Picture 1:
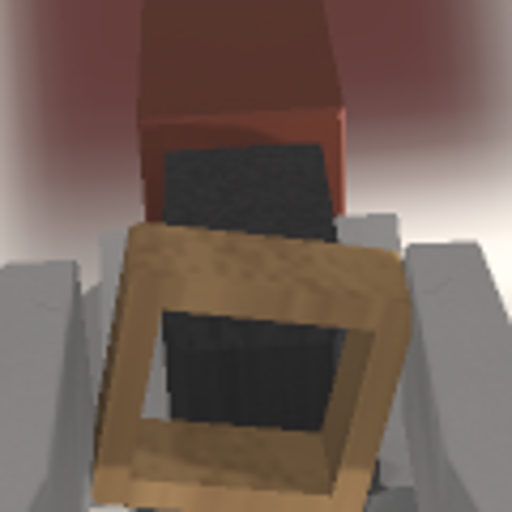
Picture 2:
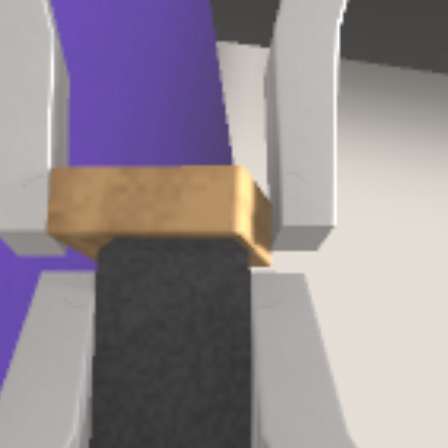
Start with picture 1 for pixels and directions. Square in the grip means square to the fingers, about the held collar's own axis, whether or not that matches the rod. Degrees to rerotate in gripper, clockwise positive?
-13°

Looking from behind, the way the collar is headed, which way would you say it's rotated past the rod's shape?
Clockwise.

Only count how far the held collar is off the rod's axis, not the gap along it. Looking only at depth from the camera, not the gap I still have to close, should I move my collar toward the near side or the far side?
Toward the far side.

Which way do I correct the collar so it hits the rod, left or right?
right

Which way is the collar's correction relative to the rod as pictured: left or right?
Right

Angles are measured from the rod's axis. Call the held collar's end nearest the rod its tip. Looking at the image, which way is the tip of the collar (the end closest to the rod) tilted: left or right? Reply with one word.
left

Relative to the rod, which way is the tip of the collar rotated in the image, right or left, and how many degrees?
Left, 2 degrees
